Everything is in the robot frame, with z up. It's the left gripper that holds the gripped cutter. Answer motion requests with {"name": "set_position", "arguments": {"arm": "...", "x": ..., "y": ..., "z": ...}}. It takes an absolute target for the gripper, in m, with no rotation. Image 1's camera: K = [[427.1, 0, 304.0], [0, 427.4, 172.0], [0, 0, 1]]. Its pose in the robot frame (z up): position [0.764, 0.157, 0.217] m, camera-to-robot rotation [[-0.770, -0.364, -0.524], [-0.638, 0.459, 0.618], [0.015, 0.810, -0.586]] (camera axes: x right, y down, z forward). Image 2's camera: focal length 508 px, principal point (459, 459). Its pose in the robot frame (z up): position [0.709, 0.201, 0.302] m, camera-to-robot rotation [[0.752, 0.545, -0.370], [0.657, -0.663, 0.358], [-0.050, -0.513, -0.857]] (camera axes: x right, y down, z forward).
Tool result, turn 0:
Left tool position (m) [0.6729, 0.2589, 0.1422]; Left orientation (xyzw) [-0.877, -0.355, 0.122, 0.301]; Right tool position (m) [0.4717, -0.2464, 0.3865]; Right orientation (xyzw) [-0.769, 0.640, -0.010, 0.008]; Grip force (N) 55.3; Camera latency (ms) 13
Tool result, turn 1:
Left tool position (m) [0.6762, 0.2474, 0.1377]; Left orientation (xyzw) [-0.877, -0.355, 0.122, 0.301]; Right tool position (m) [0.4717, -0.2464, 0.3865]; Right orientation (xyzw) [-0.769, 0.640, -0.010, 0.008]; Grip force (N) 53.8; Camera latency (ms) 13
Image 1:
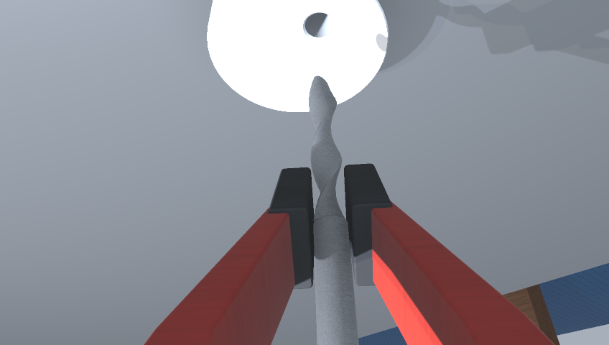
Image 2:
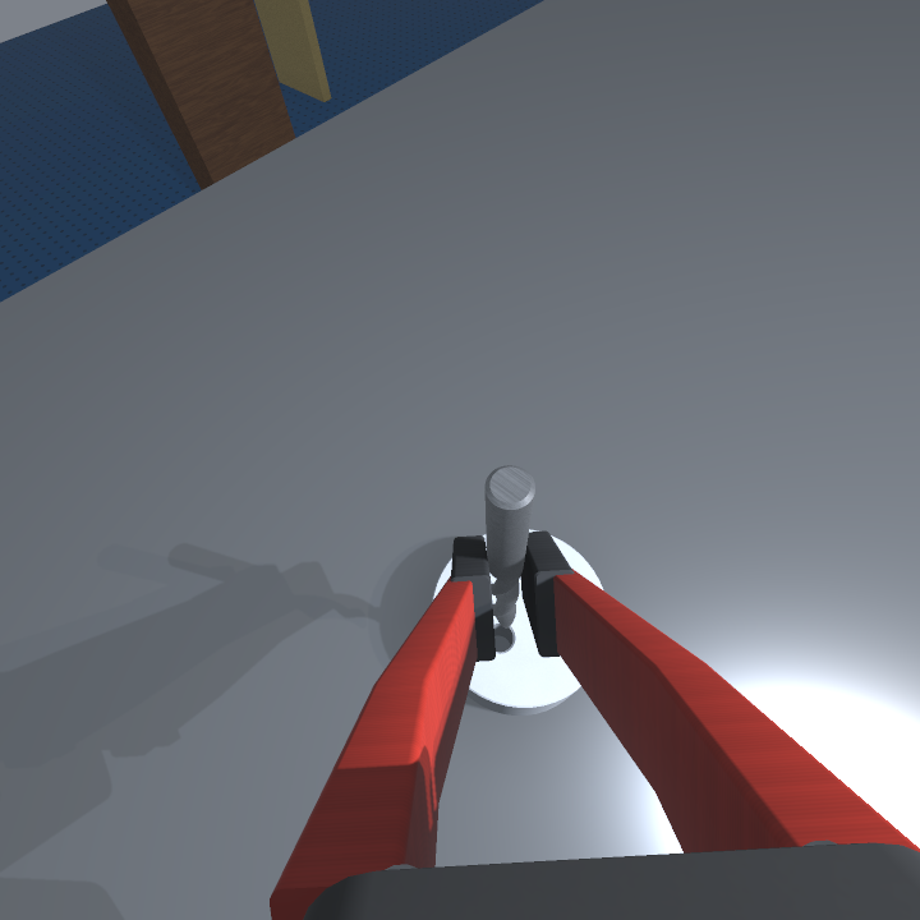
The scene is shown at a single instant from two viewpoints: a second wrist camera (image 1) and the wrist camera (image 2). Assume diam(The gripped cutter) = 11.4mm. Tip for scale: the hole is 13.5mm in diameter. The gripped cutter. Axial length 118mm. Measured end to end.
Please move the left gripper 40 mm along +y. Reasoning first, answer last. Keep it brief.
Now at [0.6762, 0.2474, 0.1377]
Move by [0.0000, 0.0400, 0.0000]
x: 0.6762 + 0.0000 = 0.6762
y: 0.2474 + 0.0400 = 0.2874
z: 0.1377 + 0.0000 = 0.1377
Answer: {"name": "set_position", "arguments": {"arm": "left", "x": 0.6762, "y": 0.2874, "z": 0.1377}}

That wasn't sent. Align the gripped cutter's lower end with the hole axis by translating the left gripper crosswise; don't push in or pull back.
{"name": "set_position", "arguments": {"arm": "left", "x": 0.6763, "y": 0.2466, "z": 0.1377}}
